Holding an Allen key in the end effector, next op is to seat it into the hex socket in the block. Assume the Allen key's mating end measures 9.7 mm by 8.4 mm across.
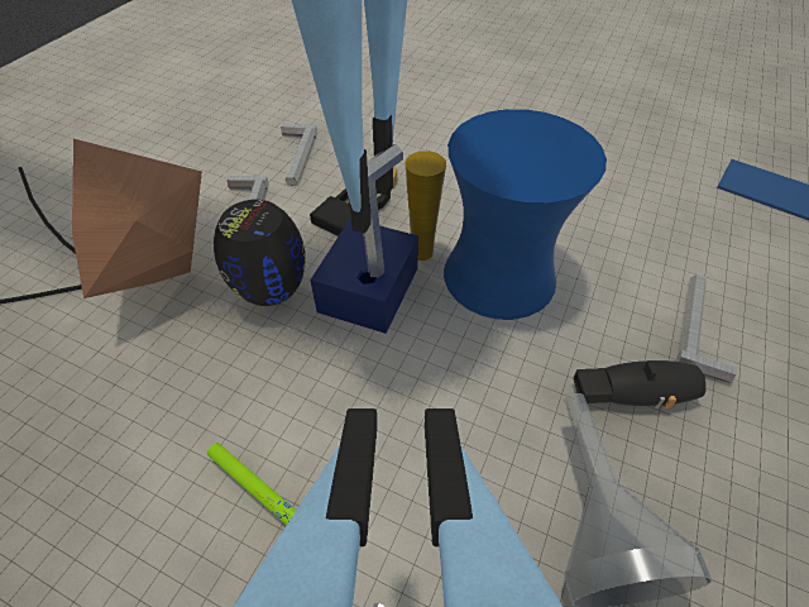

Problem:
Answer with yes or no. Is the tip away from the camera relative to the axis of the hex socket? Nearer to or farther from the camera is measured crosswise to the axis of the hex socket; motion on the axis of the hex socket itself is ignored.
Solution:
yes

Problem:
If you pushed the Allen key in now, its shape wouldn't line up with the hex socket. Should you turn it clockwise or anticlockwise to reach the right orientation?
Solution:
Turn it anticlockwise.

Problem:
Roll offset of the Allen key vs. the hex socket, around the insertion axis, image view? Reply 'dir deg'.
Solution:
cw 20

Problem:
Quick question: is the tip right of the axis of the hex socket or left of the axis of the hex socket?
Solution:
right
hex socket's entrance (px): (367, 276)
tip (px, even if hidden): (376, 272)
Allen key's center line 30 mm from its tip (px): (371, 233)
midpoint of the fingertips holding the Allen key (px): (373, 208)
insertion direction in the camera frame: [0.00, 0.63, 0.78]
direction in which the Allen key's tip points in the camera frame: [0.04, 0.64, 0.77]
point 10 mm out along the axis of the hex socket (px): (366, 264)
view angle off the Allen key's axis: 43°
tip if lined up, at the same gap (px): (367, 275)
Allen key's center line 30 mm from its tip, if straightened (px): (374, 233)
